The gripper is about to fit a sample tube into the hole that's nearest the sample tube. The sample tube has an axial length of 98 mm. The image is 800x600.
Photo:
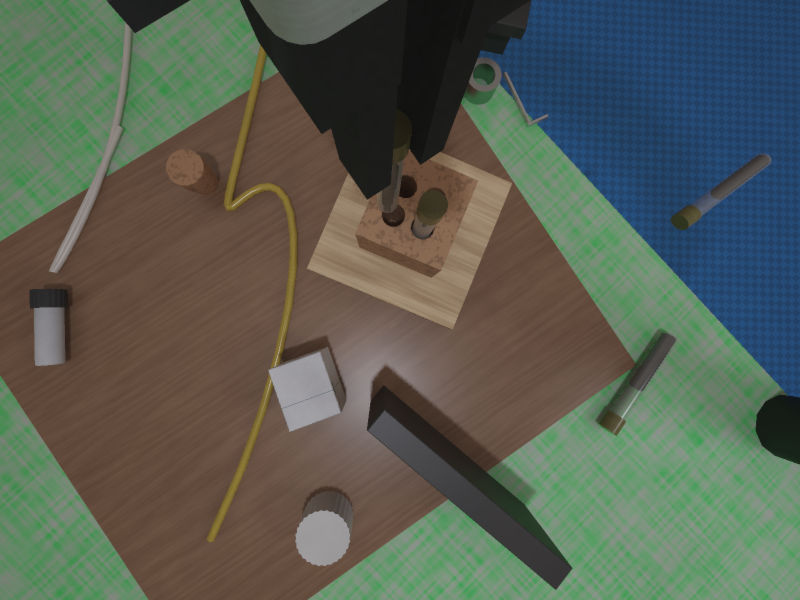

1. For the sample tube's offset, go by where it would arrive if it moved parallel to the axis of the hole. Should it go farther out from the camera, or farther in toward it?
Farther in toward the camera, 3.4 mm.
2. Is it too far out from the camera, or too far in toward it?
Too far out from the camera, 3.4 mm.
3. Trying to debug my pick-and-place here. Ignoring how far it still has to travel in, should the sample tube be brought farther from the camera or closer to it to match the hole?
Closer
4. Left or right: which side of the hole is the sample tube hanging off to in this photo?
left
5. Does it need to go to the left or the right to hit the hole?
right
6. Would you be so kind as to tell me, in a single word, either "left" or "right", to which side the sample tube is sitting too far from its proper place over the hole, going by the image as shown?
left
